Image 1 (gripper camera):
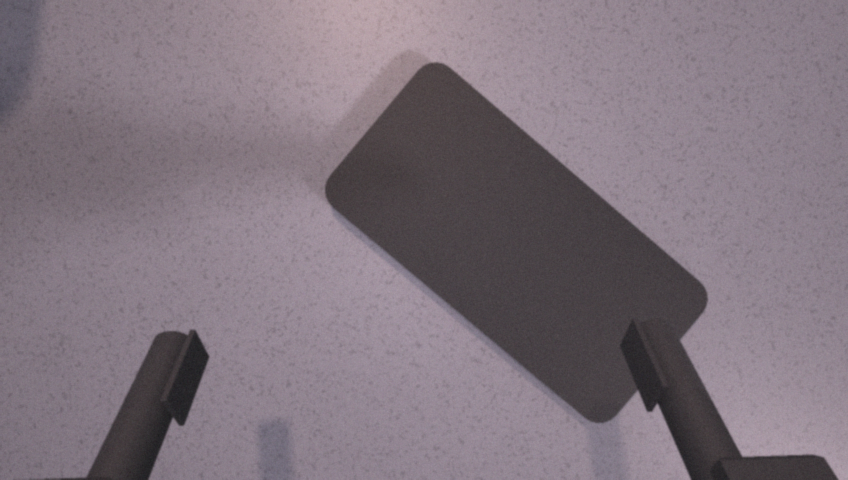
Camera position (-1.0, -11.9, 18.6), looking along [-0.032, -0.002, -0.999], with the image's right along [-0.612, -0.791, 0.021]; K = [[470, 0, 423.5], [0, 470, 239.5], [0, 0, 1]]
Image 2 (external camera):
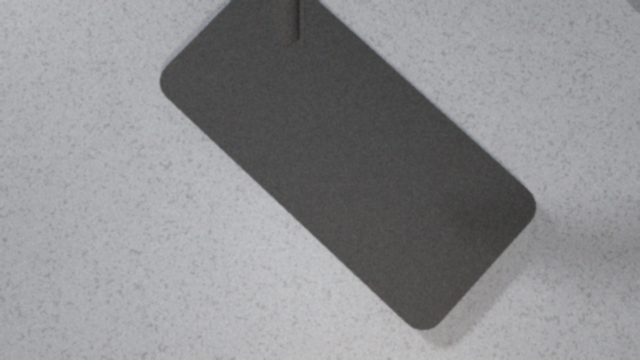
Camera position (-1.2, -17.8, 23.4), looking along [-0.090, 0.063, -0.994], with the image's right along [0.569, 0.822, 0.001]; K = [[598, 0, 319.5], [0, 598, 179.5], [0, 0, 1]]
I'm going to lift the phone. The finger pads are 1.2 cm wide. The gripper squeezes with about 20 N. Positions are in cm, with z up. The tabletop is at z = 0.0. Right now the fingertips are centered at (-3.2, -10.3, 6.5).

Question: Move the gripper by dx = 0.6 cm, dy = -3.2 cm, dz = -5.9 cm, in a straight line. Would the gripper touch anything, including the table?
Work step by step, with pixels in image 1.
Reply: Path of the gripper's tip: (416, 337) to (471, 237)
Height above the table: 6.5 cm to 0.7 cm
After 6.1 cm, a finger hits the phone at (610, 251).
Answer: Yes.
